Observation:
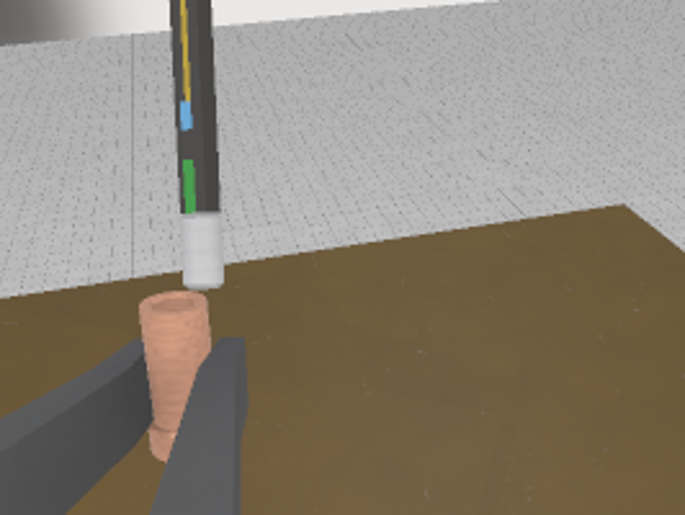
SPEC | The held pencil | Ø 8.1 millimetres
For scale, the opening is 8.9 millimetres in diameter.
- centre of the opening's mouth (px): [172, 302]
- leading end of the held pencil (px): [204, 287]
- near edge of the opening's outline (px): [173, 310]
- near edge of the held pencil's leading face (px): [204, 289]
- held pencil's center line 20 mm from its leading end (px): [199, 186]
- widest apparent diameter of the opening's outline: 44 px
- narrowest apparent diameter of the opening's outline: 15 px
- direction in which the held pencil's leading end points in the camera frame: [0.02, 0.99, 0.12]
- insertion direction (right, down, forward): [0.02, 0.93, 0.36]
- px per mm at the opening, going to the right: 4.9
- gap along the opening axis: 5 mm
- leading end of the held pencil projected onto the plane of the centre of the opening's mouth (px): [206, 311]
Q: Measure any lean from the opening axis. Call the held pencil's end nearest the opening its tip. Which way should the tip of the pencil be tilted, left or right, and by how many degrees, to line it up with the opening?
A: Right, 3 degrees
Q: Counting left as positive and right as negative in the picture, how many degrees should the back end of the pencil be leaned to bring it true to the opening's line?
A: 3°
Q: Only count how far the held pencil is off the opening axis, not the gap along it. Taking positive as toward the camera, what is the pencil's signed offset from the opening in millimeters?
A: +7 mm
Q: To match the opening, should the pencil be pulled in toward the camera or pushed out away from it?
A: Pushed out
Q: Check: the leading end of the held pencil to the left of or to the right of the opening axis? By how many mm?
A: 6 mm right
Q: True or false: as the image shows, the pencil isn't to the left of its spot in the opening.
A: True
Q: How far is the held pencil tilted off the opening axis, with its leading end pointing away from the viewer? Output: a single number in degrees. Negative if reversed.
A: -14
